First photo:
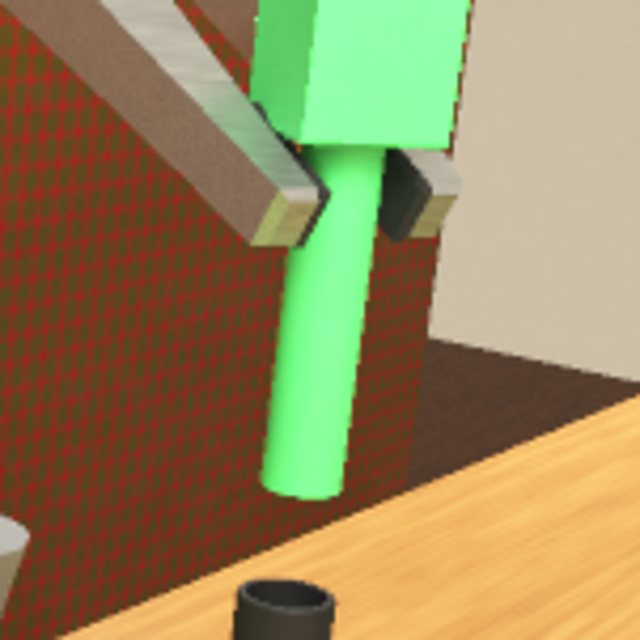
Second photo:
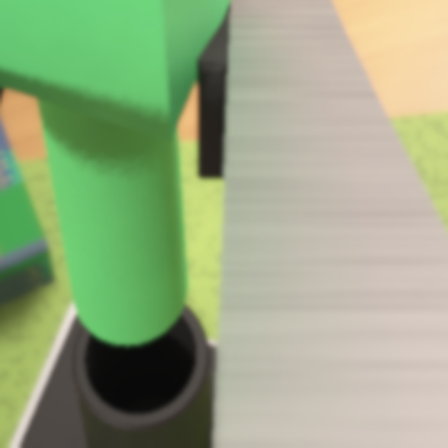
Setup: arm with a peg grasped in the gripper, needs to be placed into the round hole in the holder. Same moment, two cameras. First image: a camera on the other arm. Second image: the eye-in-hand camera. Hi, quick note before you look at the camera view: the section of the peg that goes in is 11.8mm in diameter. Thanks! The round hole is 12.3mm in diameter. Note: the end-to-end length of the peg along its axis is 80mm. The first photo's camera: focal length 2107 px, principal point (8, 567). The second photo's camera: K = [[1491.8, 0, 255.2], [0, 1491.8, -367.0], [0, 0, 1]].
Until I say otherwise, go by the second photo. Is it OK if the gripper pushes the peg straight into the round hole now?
Yes. It's lined up and straight, so slide it straight in.
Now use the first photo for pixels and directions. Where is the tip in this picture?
(300, 485)
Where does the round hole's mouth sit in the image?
(286, 593)
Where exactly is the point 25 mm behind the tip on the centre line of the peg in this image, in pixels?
(321, 319)
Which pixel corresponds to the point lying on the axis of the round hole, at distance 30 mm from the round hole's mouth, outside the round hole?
(310, 400)
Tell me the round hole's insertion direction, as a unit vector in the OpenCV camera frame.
[-0.07, 0.94, 0.33]
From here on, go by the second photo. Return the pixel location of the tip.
(130, 284)
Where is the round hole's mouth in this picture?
(140, 355)
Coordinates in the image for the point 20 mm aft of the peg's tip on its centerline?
(118, 185)
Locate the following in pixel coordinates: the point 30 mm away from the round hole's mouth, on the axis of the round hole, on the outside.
(124, 223)
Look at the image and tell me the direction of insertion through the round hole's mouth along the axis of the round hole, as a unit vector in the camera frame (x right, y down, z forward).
[0.00, 0.74, 0.67]
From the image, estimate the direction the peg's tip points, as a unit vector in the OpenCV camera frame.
[0.00, 0.75, 0.66]
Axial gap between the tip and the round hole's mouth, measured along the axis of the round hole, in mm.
17 mm
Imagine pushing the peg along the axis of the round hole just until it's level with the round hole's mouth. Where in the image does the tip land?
(139, 355)
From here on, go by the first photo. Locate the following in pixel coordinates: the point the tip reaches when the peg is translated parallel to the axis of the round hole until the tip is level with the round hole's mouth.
(287, 593)
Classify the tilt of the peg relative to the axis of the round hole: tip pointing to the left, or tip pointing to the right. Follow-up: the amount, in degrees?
0°
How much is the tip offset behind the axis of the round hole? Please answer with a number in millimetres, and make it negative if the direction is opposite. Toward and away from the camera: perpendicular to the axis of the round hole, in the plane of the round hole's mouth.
0
